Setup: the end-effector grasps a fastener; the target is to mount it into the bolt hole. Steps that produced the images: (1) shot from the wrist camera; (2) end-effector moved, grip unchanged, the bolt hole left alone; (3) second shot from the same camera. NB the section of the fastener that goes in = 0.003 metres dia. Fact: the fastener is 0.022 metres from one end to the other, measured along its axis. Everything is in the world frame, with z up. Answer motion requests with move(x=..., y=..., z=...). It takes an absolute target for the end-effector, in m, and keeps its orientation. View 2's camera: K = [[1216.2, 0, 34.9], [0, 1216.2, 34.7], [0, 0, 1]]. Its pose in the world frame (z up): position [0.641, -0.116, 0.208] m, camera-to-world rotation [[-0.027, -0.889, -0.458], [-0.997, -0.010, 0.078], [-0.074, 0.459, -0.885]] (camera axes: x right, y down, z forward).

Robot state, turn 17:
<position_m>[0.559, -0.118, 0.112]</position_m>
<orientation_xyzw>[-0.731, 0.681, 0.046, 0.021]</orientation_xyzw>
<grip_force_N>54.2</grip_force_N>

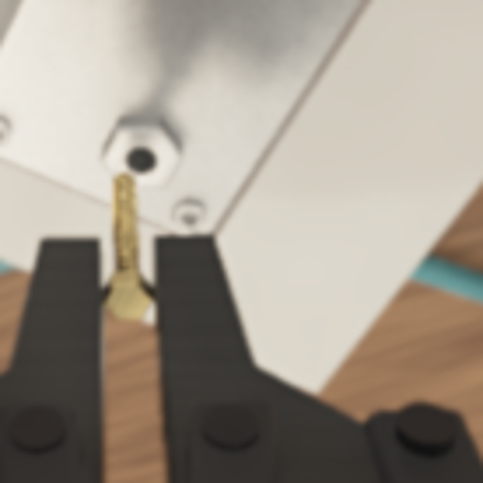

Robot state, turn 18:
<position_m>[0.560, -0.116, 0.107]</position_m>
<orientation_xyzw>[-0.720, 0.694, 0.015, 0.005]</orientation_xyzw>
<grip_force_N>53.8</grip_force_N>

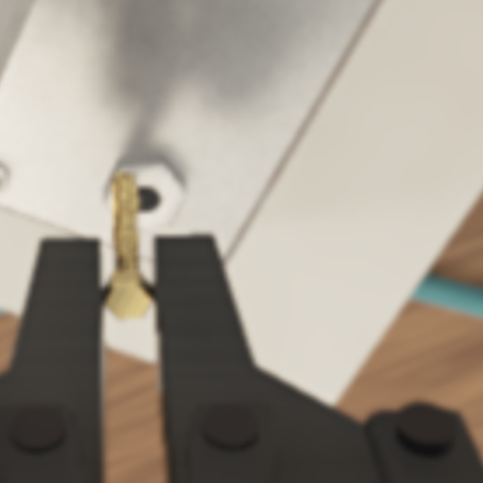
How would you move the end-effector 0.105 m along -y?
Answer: move(x=0.560, y=-0.221, z=0.107)
